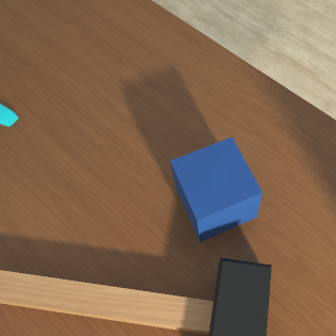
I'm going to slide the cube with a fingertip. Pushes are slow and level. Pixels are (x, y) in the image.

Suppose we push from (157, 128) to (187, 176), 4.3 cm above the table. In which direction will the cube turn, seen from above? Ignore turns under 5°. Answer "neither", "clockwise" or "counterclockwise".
counterclockwise
